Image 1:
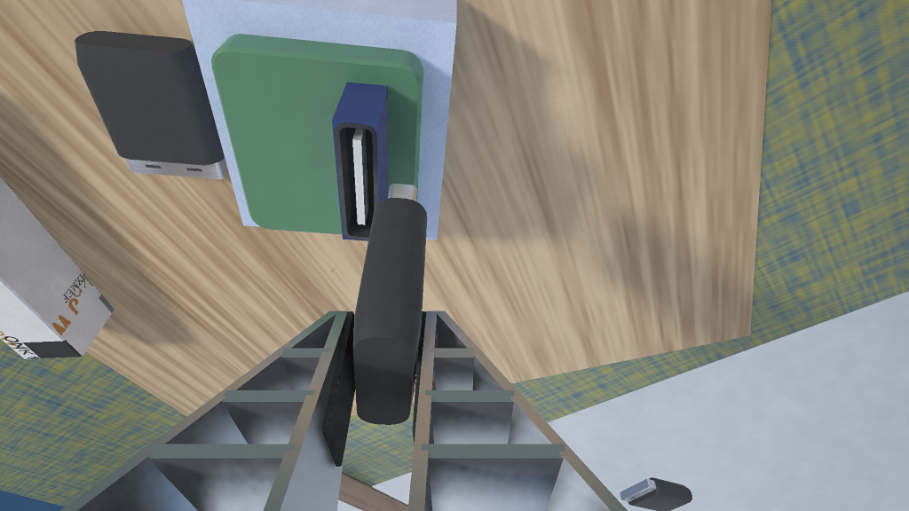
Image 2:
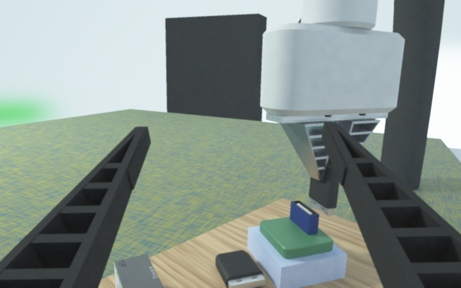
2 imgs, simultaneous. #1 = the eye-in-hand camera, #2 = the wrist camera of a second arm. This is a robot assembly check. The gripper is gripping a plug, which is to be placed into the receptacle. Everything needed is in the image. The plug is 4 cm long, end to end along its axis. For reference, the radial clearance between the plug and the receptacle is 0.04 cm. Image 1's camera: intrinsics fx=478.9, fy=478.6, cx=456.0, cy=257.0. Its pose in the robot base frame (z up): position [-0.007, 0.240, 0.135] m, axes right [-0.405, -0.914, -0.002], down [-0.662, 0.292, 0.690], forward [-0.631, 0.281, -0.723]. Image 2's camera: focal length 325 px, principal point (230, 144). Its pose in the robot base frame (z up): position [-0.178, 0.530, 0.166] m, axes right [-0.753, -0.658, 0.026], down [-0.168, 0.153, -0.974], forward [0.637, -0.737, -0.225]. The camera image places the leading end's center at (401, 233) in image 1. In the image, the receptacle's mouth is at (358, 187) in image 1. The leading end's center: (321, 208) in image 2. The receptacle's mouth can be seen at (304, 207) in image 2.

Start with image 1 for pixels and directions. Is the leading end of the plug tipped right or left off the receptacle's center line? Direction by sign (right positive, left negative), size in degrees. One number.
-0.6
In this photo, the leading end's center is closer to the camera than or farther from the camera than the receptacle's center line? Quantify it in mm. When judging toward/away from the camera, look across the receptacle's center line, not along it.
Farther, 9.0 mm
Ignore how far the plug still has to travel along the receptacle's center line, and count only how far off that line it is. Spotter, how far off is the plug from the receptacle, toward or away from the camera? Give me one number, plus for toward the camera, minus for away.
-9.0 mm
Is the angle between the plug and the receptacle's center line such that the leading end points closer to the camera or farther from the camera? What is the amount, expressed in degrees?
Farther, 0.2°
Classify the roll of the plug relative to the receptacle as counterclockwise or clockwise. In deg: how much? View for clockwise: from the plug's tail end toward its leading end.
Clockwise, 1.0°
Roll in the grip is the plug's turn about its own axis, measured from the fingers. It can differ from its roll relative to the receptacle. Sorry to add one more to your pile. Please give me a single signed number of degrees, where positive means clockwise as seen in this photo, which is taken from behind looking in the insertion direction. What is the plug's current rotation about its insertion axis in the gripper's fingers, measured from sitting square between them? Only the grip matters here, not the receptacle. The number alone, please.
6.5
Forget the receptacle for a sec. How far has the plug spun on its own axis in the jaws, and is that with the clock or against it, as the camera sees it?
6.5 degrees with the clock
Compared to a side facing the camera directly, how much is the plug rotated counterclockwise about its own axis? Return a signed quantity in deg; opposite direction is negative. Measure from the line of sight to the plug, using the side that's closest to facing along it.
2.9
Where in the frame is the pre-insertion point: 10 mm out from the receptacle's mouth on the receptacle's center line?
(351, 215)
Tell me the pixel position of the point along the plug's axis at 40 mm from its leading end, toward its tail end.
(384, 383)
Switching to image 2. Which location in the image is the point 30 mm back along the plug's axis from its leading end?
(324, 175)
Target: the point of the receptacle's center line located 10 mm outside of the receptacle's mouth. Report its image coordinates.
(305, 196)
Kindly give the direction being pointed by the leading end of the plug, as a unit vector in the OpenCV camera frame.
[-0.04, 0.98, 0.22]
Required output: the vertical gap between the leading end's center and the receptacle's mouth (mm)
2.2 mm
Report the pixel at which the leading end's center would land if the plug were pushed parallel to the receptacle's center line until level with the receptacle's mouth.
(321, 211)
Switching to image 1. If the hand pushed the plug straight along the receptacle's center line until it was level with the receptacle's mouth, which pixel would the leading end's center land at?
(402, 227)
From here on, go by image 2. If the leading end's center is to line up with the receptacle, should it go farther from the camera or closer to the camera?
Farther
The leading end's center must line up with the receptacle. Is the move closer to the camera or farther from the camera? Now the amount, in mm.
Farther, 3.1 mm
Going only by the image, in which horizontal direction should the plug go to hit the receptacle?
Leftward
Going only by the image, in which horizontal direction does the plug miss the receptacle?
Rightward
